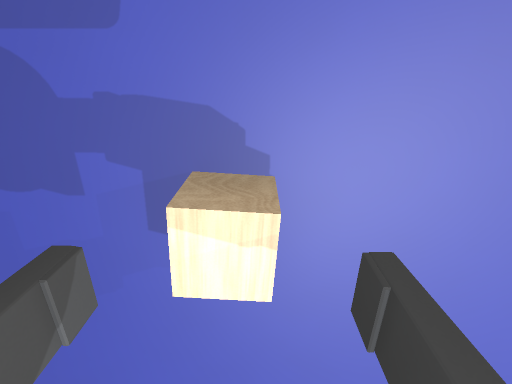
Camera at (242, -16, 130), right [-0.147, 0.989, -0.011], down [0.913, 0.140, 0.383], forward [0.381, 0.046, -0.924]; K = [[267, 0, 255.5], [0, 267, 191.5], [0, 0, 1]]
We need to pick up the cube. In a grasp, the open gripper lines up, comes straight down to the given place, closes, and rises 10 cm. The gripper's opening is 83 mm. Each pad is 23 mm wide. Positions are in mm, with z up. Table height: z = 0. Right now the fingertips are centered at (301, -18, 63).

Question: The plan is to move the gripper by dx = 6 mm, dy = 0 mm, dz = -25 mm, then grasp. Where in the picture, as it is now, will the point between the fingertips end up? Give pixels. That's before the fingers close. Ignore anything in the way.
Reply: (228, 250)

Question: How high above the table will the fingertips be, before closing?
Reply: 38 mm

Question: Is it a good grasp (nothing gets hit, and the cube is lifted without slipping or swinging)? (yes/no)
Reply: yes

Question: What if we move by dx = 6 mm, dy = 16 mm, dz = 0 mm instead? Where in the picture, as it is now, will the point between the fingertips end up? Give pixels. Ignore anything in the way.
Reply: (271, 300)

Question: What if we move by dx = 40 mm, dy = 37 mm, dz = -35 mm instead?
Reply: (298, 303)

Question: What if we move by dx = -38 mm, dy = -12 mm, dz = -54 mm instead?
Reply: (220, 125)

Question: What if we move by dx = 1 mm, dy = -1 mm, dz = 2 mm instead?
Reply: (220, 286)

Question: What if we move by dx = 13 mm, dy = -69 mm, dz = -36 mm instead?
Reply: (77, 226)

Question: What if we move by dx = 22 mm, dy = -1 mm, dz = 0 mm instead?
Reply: (213, 329)

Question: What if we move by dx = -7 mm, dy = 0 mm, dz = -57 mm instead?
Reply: (238, 190)
